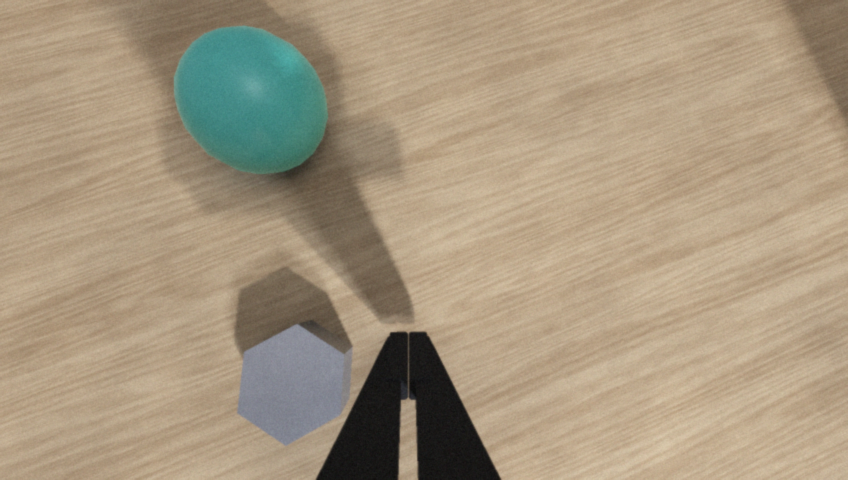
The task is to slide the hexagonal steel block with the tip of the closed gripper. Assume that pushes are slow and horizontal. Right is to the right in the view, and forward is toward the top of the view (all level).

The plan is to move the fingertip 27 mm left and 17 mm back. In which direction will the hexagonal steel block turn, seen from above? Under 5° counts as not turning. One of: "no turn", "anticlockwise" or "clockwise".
clockwise
